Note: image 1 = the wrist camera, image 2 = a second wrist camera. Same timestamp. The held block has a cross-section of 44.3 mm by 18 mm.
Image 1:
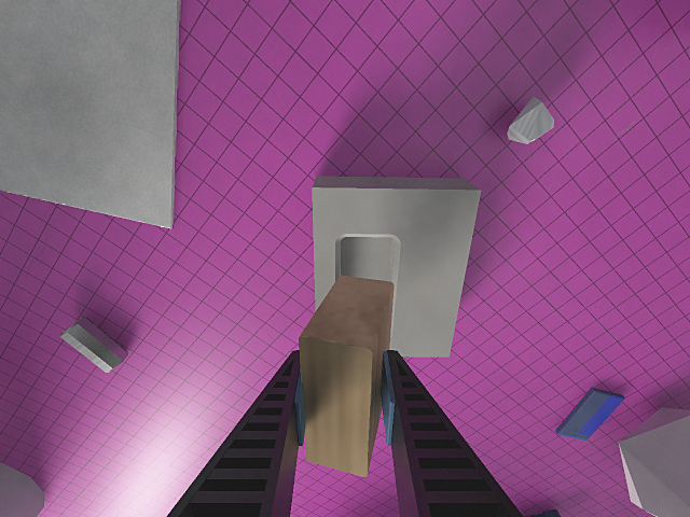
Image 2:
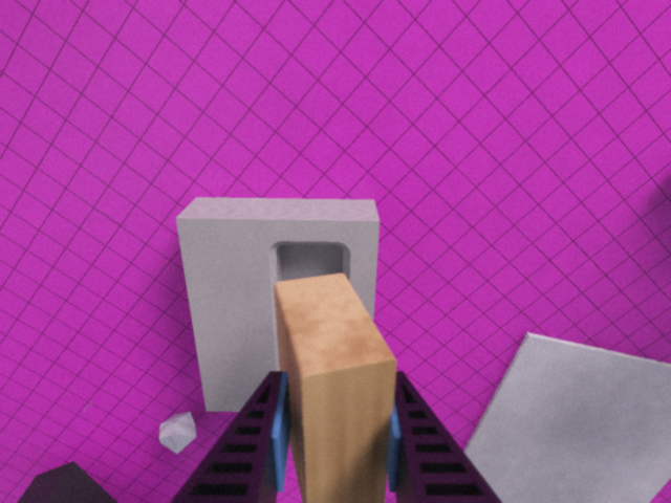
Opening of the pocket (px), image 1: [365, 293]
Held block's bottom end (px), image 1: [363, 335]
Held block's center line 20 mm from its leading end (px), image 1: [348, 376]
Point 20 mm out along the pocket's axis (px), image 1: [368, 324]
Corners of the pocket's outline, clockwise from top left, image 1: [340, 238], [395, 239], [387, 340], [339, 340]
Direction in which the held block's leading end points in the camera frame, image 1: [0.27, -0.39, 0.88]
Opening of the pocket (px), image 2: [310, 314]
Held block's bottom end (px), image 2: [312, 348]
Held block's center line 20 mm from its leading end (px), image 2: [331, 404]
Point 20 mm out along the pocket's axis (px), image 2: [306, 354]
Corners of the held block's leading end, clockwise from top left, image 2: [273, 282], [345, 272], [343, 402], [283, 415]
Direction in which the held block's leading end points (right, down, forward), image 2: [-0.27, -0.43, 0.86]
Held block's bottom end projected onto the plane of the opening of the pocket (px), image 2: [315, 304]
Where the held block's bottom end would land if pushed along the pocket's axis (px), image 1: [361, 301]

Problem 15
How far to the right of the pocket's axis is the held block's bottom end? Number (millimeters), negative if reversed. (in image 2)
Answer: 1.4

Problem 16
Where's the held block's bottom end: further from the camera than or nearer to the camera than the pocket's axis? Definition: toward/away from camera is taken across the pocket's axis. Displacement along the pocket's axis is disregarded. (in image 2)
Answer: Nearer

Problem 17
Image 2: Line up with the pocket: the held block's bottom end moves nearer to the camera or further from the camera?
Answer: Further

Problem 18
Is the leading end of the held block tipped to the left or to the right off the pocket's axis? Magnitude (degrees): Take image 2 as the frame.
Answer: Left, 16°

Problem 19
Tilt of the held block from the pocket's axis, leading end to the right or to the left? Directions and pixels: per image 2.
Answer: Left
